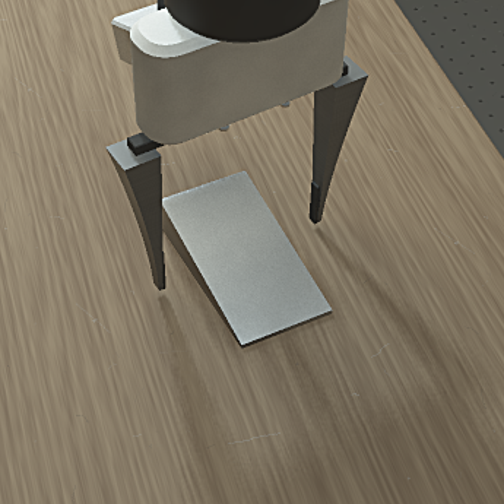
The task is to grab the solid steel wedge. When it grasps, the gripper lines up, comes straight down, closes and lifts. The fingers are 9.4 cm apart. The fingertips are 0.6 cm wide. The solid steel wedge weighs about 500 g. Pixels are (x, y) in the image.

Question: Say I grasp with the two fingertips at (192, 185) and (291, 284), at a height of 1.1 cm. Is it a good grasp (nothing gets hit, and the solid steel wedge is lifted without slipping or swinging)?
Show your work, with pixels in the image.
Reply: Way in: clear.
The fingers overlap it by 1.0 cm from their tips.
They meet a corner or a slope.
That's too steep for friction to hold.
Answer: No.
